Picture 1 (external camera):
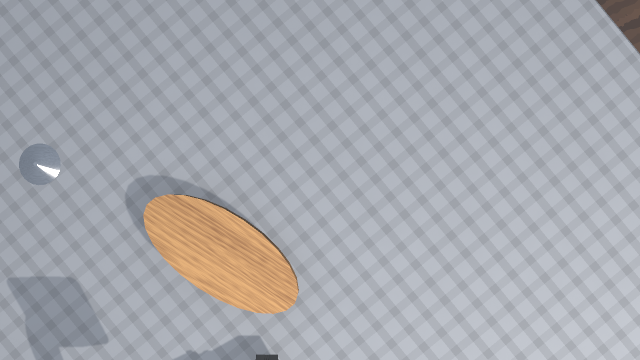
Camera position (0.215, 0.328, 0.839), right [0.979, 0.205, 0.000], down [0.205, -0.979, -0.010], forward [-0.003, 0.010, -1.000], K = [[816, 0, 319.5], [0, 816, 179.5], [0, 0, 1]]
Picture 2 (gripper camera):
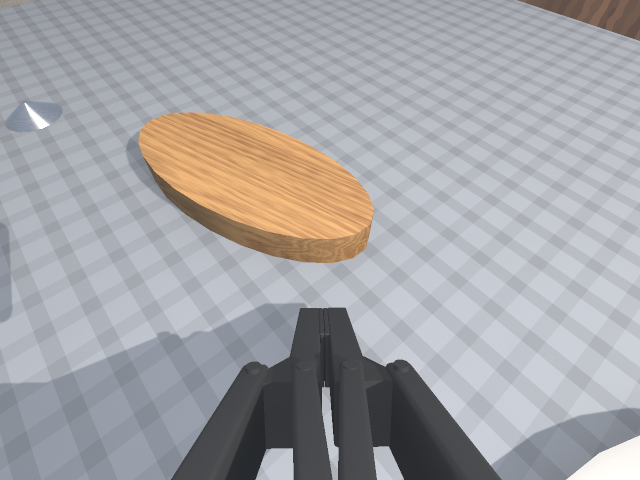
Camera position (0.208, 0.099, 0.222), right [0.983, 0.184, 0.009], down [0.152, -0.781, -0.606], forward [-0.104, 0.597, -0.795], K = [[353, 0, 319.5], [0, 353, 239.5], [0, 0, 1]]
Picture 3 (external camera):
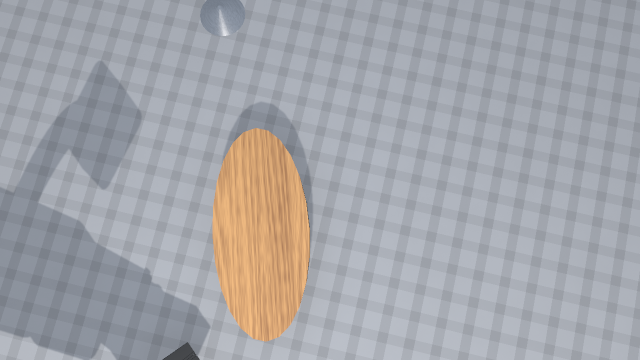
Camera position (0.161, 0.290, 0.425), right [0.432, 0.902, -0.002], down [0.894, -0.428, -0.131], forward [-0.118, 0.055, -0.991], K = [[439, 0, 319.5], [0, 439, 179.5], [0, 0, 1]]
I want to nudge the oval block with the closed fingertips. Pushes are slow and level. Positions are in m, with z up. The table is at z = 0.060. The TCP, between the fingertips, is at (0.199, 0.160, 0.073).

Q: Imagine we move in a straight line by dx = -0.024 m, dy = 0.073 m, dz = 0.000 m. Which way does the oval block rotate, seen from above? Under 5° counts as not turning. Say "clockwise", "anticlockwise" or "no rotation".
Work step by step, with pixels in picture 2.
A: The push goes from (323, 331) to (304, 204).
In picture 2, it goes mostly up.
The center of mass is at (248, 179).
The push's line passes right of the center of mass.
Pushing up, right of the center of mass, turns it counterclockwise.
Answer: anticlockwise
